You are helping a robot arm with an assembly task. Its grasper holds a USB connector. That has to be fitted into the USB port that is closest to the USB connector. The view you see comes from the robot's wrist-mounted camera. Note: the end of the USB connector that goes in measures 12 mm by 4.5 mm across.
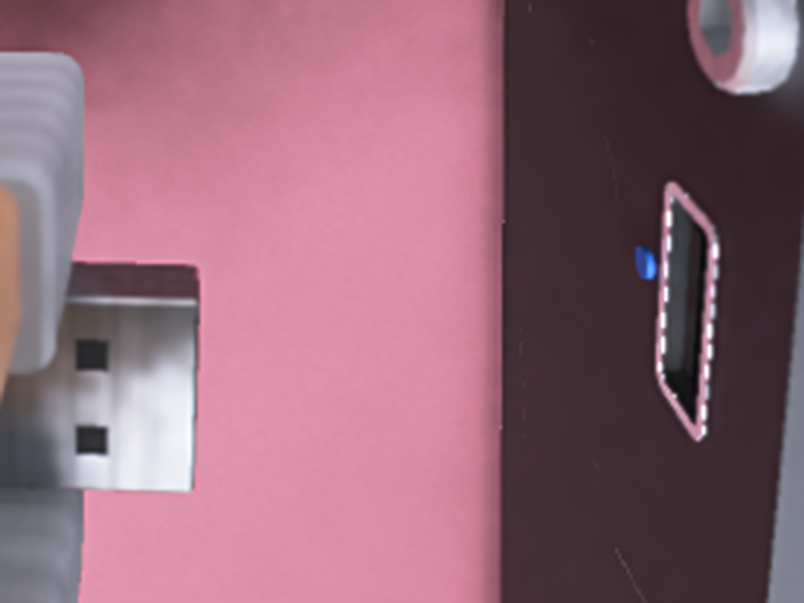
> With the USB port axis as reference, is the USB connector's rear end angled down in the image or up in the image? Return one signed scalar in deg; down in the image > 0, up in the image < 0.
-5
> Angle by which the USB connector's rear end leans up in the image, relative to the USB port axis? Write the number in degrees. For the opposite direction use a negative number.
5
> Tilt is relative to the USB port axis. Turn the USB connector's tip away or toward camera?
toward
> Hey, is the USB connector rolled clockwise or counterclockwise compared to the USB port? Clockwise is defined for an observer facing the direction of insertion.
Counterclockwise
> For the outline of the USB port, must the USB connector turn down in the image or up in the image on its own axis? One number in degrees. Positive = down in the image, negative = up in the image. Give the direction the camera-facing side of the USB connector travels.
3
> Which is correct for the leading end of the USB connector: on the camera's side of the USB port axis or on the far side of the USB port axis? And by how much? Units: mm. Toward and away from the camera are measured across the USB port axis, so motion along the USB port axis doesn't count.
2.3 mm to the camera's side
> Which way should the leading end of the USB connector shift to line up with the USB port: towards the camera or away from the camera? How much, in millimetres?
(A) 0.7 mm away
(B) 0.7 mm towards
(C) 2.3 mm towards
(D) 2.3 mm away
D
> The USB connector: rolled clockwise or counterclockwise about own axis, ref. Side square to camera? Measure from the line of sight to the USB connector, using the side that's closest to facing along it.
Clockwise
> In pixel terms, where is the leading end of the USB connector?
(196, 378)
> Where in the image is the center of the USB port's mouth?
(684, 310)
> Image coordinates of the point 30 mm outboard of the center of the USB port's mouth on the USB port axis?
(165, 346)
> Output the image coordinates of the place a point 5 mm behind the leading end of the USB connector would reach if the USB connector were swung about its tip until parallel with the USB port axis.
(108, 384)
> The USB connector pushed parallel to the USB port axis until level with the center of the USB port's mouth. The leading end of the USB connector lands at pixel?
(706, 343)
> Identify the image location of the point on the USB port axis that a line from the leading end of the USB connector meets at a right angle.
(195, 344)
